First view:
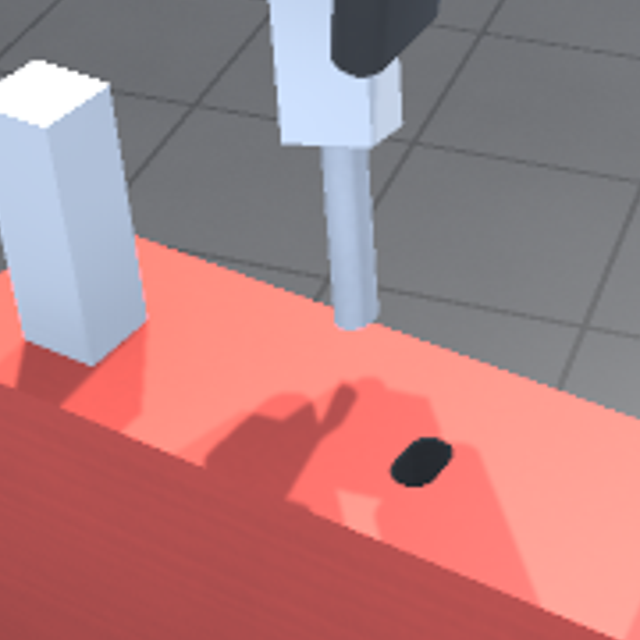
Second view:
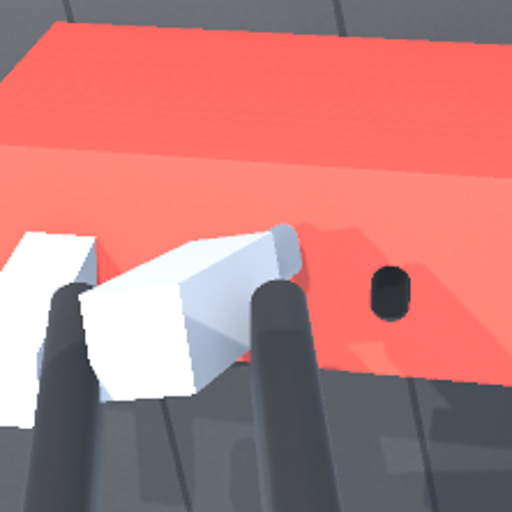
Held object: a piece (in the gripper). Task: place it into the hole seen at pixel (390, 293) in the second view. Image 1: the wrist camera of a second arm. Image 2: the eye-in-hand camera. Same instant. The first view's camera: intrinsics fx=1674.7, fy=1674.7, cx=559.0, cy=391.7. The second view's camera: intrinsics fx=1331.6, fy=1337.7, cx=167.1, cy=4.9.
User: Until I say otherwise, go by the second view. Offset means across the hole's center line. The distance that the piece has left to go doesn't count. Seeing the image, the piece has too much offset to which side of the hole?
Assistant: The left
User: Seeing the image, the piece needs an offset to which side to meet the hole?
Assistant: The right
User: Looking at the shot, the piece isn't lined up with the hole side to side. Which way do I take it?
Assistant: Right
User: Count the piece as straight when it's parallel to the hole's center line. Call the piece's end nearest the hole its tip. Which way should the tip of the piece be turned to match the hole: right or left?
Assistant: Left
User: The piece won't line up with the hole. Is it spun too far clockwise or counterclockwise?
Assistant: It's spun 14° too far counterclockwise.
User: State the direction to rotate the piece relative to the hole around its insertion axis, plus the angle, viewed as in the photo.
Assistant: clockwise, 14°
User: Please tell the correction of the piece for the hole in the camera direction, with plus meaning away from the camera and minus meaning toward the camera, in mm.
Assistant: +6 mm
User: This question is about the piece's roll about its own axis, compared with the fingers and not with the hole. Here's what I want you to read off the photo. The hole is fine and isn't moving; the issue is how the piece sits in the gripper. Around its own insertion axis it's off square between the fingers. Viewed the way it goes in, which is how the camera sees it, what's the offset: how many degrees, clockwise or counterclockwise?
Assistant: 9 degrees counterclockwise
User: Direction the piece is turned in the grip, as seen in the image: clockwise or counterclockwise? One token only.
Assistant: counterclockwise
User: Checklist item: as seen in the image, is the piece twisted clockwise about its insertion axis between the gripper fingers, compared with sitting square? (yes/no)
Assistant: No
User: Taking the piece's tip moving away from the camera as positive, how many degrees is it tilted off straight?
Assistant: 14°
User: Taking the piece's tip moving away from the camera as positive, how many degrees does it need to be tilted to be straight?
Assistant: -14°
